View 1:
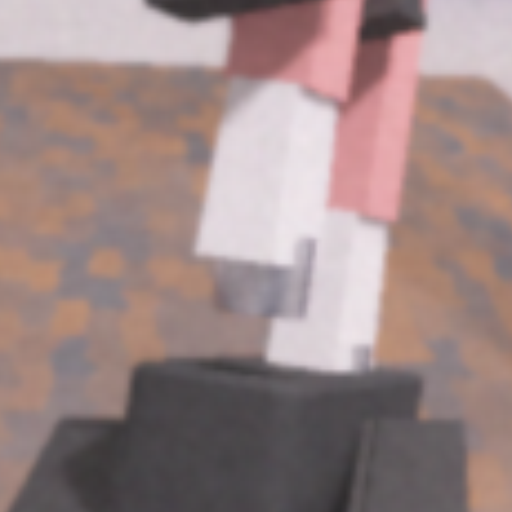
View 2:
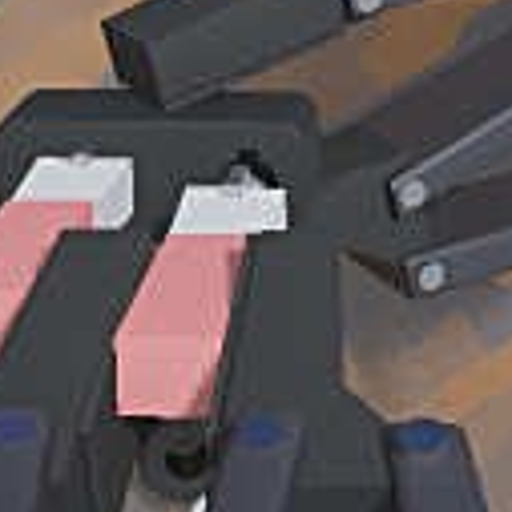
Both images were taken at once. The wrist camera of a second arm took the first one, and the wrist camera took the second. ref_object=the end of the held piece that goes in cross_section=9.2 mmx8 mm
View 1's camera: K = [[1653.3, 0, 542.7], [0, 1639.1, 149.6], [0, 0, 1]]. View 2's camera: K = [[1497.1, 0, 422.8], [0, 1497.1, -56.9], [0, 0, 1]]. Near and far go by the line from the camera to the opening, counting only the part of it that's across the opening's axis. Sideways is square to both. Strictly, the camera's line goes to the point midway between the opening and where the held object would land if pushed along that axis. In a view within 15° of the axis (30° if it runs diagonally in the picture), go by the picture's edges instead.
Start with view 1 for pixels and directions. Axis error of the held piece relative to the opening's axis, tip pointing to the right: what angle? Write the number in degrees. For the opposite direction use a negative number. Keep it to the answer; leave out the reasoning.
0
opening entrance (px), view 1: [242, 370]
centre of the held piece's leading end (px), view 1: [251, 313]
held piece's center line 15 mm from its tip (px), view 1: [274, 163]
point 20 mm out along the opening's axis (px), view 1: [273, 169]
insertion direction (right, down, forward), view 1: [-0.14, 0.99, -0.08]
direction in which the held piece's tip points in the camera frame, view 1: [-0.14, 0.99, -0.08]
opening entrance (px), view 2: [248, 186]
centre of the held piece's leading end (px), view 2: [242, 201]
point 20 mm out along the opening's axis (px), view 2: [225, 242]
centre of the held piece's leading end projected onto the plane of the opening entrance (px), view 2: [248, 187]
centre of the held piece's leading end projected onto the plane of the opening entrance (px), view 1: [242, 370]
